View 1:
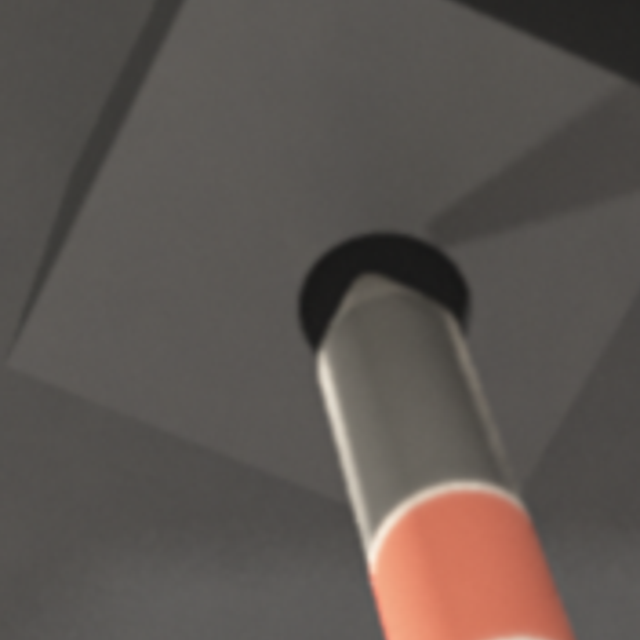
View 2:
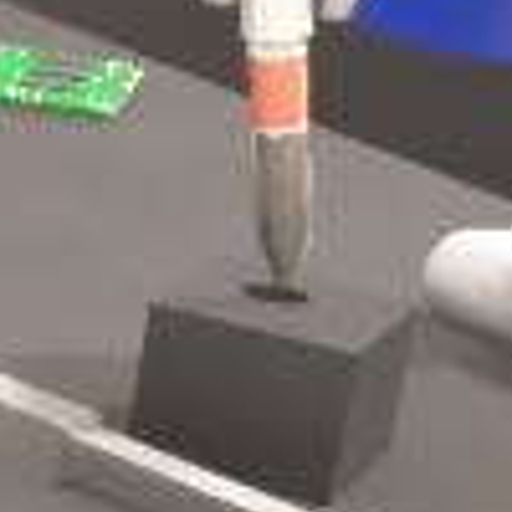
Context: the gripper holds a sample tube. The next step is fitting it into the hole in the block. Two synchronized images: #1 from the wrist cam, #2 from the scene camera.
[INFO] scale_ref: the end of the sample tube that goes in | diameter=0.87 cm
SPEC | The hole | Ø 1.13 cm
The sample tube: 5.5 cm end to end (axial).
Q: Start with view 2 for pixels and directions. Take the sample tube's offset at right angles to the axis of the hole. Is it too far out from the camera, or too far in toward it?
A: Too far in toward the camera, 3 mm.

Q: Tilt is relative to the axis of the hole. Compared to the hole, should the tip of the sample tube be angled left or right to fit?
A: Left.

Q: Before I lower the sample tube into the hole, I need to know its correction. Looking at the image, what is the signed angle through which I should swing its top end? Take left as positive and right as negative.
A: -11.9°

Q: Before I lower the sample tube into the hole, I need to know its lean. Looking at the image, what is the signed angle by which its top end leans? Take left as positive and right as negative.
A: 11.9°

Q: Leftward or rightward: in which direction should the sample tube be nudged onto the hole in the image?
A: Leftward
